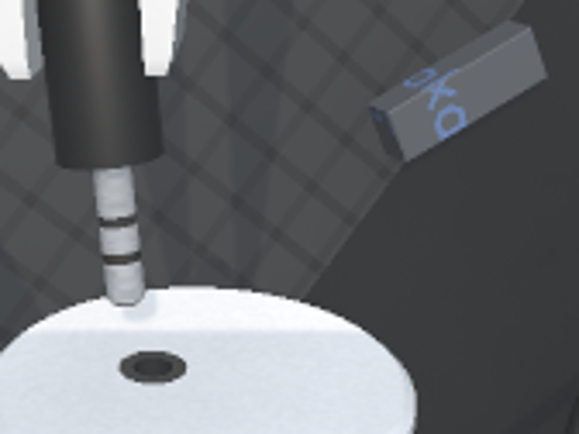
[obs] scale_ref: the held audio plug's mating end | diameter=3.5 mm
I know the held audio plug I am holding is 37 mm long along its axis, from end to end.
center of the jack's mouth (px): [152, 367]
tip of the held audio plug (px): [127, 303]
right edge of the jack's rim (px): [172, 367]
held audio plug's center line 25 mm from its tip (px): [96, 36]
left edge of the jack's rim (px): [133, 367]
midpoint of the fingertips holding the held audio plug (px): [95, 68]
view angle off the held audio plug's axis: 72°
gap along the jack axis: 7.6 mm
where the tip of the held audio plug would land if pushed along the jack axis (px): [127, 374]
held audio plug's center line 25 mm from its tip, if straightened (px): [127, 45]
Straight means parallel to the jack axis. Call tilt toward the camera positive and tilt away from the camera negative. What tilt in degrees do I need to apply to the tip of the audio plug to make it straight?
-9°
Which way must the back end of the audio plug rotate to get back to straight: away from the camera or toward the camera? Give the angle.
Toward the camera, 9°
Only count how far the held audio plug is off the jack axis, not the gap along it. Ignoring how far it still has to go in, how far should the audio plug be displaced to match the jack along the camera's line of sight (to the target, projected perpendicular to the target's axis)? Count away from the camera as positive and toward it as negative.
+1.4 mm
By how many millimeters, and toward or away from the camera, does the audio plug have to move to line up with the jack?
1.4 mm away from the camera.
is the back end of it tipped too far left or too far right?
left
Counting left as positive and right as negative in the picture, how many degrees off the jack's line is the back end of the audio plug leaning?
6°
